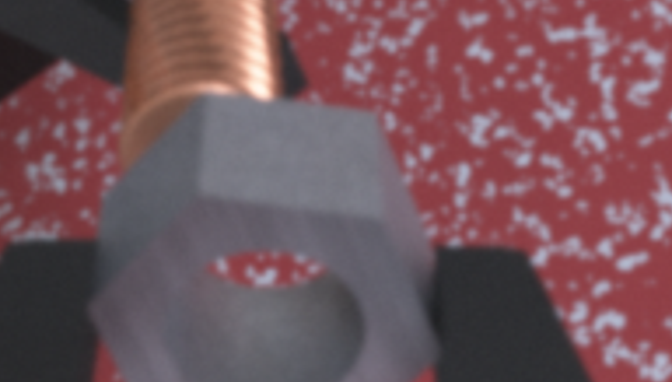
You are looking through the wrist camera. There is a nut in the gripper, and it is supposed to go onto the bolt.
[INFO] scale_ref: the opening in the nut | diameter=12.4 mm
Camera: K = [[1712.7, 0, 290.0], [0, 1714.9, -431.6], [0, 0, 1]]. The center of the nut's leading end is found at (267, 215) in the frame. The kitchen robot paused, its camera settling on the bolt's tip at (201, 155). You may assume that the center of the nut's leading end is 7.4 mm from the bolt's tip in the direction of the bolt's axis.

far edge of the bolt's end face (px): (203, 222)
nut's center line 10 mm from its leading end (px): (265, 329)
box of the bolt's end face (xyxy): [120, 87, 282, 222]
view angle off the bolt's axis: 38 degrees
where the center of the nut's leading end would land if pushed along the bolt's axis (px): (264, 143)
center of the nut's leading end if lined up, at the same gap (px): (200, 228)
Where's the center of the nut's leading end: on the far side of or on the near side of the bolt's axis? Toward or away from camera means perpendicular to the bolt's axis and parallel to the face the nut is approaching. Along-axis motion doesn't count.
near side
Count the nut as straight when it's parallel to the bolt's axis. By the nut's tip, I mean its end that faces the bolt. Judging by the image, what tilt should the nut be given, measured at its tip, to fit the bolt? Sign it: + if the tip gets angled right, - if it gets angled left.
-2°
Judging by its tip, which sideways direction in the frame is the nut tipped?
Right
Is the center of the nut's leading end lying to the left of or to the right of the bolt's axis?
right
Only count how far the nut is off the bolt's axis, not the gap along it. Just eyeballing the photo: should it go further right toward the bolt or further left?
It should go further left.
